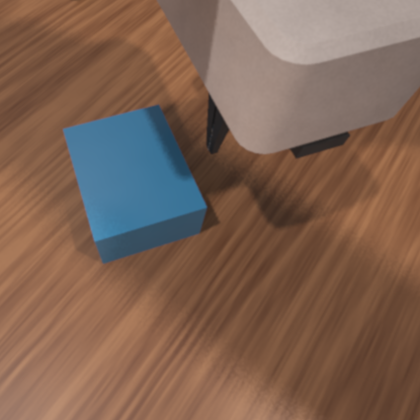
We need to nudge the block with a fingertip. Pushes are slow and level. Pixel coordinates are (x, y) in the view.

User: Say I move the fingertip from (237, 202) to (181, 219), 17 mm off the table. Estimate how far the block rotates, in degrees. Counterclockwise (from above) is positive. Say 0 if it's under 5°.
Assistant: -11
